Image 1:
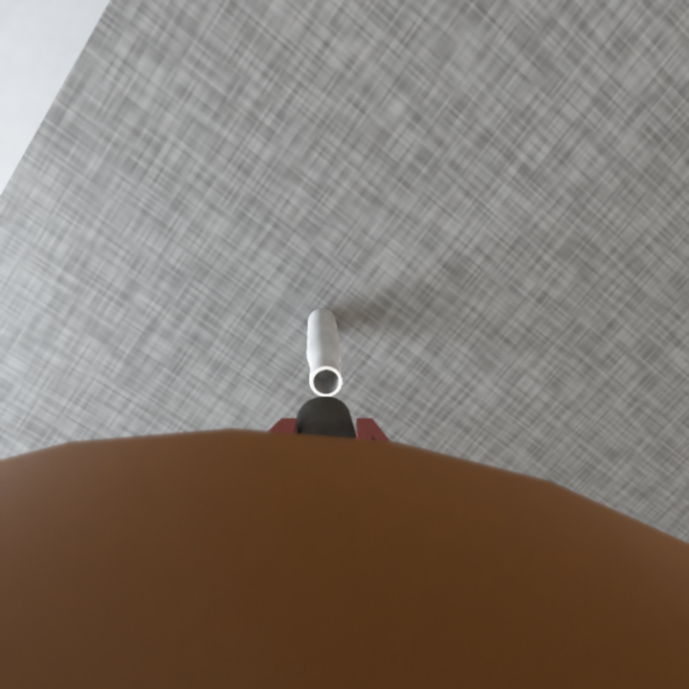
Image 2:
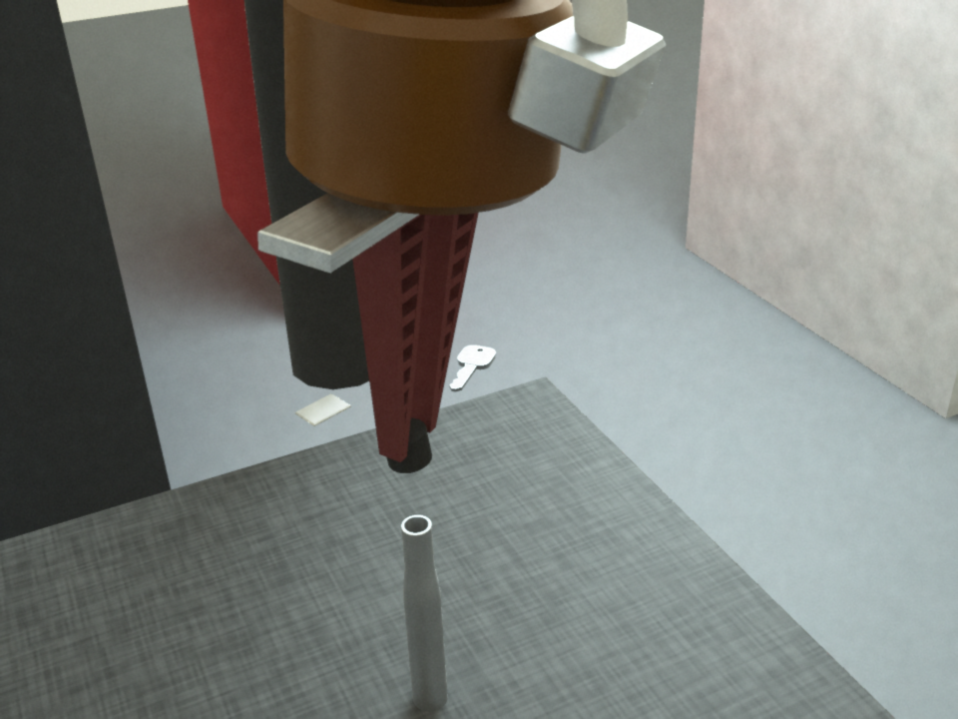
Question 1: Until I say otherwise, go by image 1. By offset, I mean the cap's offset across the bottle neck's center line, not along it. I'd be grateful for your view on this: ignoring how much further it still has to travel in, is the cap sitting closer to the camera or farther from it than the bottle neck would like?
farther

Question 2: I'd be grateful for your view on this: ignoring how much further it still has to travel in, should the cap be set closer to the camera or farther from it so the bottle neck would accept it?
closer

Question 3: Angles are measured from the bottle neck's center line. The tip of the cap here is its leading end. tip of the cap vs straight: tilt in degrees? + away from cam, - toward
-6°

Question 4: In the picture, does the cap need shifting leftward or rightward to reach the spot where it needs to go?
It needs shifting rightward.

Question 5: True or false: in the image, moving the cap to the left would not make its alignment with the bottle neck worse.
False

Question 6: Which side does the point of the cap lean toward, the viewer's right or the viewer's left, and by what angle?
The viewer's left, 4°

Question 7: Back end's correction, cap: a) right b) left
b

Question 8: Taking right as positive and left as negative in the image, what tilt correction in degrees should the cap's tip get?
4°
